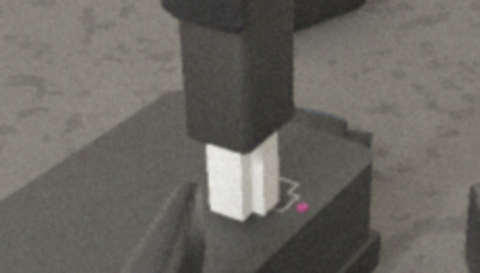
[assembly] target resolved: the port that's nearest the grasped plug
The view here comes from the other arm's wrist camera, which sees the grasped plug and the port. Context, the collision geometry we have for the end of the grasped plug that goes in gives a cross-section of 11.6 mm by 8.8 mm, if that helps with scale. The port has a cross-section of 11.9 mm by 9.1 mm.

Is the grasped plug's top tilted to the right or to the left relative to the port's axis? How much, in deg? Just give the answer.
0 degrees
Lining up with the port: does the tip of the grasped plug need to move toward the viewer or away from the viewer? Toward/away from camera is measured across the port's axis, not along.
away
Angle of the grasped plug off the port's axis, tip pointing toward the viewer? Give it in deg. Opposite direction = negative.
0
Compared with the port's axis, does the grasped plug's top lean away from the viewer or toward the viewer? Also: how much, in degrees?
0 degrees
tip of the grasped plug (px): (244, 200)
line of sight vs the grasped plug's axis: 56 degrees
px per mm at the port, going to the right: 5.5
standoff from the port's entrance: 2 mm
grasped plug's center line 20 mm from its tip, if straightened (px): (240, 100)
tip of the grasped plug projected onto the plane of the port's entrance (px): (244, 207)
